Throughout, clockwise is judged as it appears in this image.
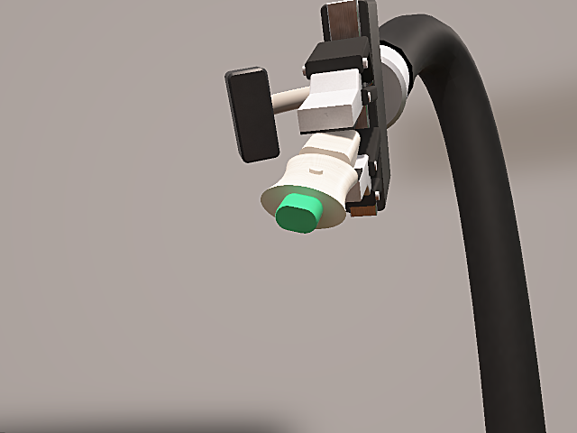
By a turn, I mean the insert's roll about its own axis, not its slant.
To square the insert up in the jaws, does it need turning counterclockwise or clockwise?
counterclockwise

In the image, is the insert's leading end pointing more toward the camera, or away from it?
toward
